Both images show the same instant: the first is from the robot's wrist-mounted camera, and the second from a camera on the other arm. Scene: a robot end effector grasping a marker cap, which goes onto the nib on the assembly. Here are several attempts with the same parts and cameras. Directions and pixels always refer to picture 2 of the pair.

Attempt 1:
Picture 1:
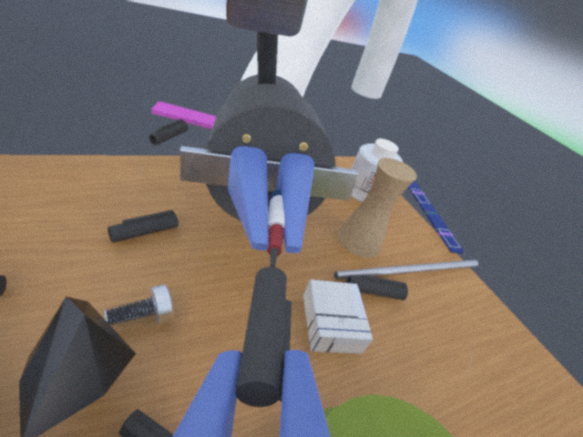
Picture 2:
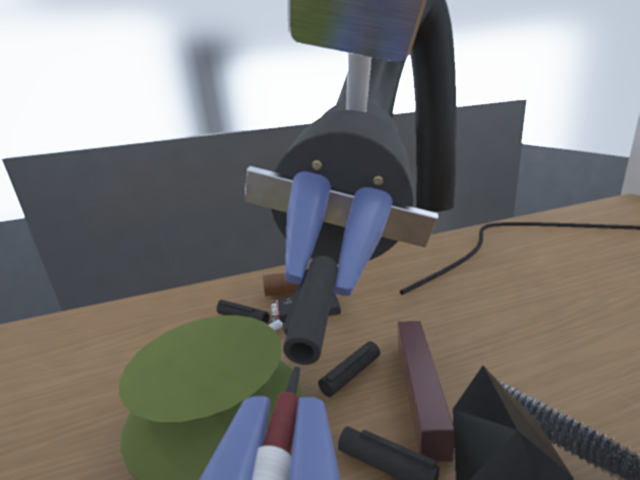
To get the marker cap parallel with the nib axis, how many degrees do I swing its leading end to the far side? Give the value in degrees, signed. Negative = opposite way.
0

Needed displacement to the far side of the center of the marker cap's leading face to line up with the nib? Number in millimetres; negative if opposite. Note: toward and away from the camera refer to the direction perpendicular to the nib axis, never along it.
0.0

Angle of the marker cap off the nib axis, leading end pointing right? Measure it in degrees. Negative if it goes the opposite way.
0
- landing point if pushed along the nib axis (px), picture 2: (297, 368)
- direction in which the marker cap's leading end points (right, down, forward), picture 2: [-0.15, 0.51, -0.85]

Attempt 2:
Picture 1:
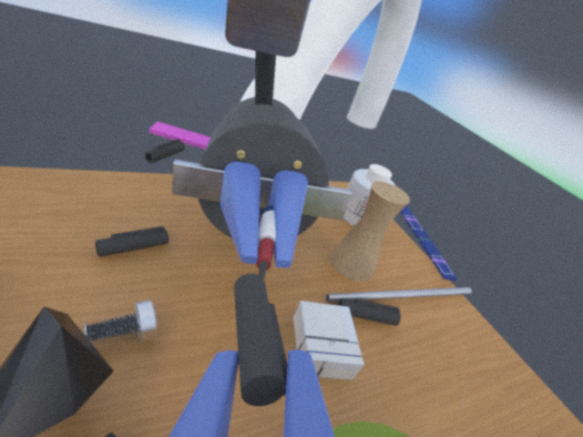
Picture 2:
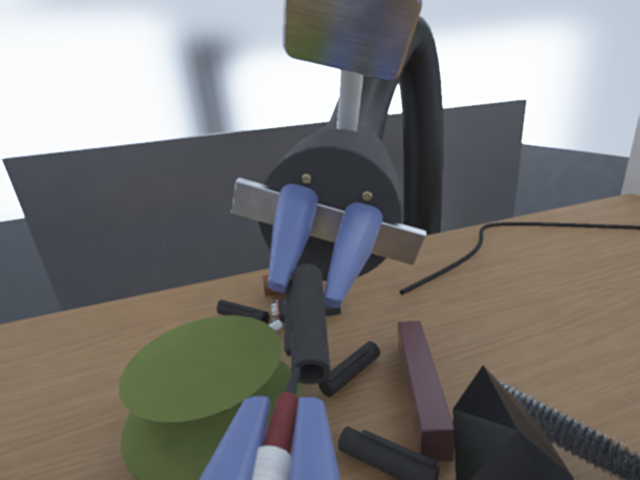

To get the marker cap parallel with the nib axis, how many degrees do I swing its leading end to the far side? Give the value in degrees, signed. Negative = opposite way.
-1

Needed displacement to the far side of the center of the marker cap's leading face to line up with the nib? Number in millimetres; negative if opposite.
-1.9

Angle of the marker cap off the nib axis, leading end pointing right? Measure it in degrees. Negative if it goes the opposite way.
+12
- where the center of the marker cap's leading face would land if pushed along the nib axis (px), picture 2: (310, 376)
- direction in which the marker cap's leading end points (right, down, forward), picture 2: [0.06, 0.56, -0.83]

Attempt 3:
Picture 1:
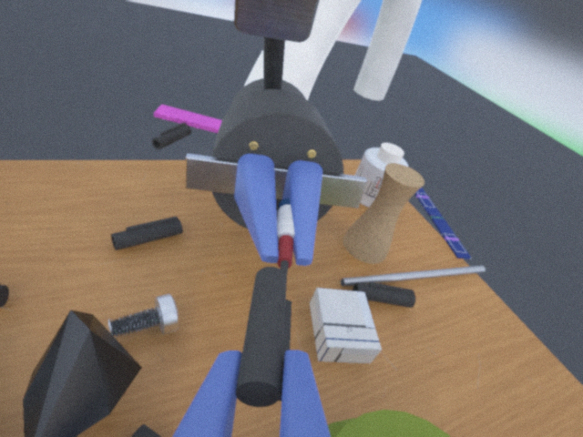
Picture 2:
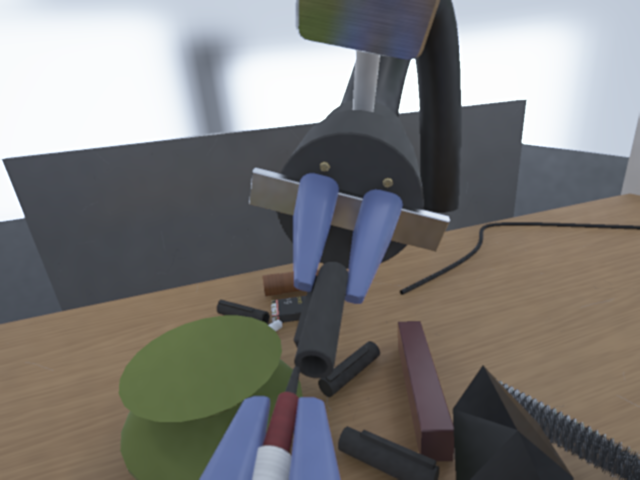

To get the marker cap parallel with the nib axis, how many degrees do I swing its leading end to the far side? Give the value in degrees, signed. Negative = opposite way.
0

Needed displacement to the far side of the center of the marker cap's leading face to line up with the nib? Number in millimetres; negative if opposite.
+2.3

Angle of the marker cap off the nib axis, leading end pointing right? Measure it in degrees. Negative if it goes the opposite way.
0
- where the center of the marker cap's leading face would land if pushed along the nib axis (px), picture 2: (313, 367)
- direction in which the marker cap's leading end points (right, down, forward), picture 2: [-0.15, 0.51, -0.85]

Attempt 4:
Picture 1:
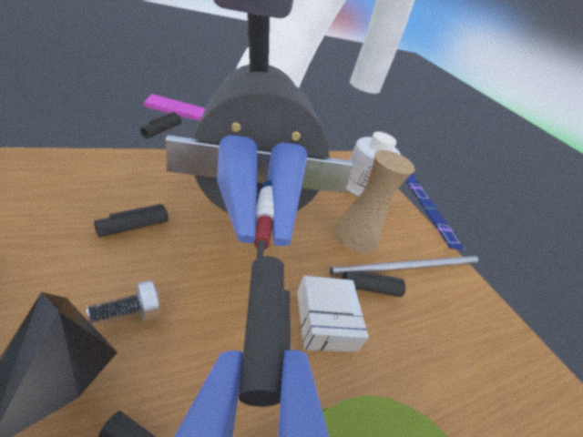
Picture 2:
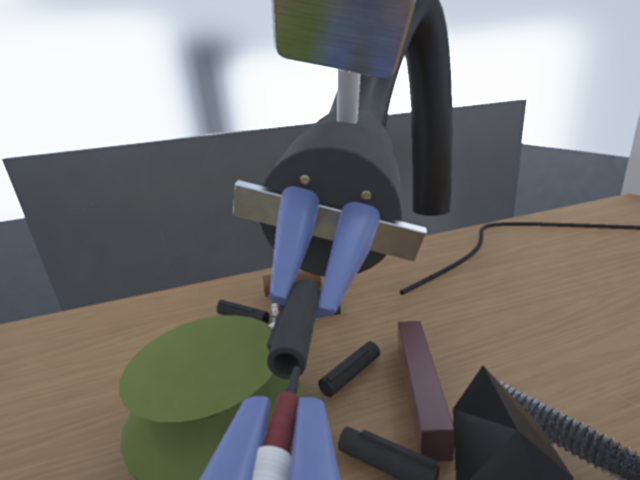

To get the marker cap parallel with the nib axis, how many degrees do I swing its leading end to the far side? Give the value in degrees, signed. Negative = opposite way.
+11

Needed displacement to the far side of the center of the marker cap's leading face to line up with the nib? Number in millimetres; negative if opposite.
-1.5

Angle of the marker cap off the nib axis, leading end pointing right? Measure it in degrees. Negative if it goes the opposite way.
+1
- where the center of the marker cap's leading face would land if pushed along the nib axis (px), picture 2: (284, 368)
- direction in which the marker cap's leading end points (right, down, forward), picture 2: [-0.09, 0.36, -0.93]
